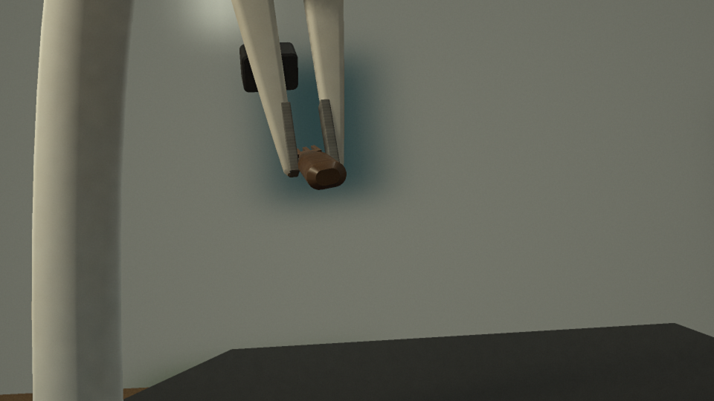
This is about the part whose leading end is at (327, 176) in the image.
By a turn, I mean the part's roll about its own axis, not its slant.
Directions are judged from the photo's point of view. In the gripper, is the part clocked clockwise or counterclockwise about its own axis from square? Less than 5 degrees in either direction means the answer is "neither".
counterclockwise
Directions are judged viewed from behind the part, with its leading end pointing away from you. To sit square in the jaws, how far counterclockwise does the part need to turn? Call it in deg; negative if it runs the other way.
6
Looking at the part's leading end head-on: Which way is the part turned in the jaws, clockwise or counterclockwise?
counterclockwise
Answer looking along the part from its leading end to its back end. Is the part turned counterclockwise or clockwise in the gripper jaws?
counterclockwise
